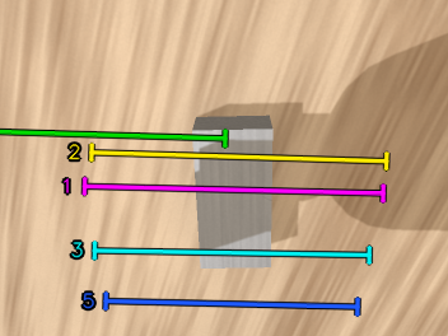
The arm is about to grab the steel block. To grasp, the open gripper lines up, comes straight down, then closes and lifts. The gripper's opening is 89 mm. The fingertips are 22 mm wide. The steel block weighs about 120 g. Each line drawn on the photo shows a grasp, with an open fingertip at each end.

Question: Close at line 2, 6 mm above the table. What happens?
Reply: It's held firmly, and lifts cleanly.
